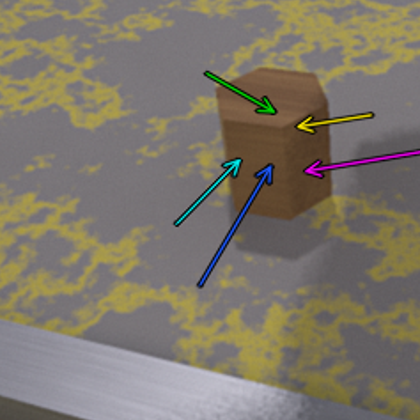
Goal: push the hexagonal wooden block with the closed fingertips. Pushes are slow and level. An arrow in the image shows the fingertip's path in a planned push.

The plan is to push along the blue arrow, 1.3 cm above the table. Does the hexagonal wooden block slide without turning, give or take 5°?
Yes.
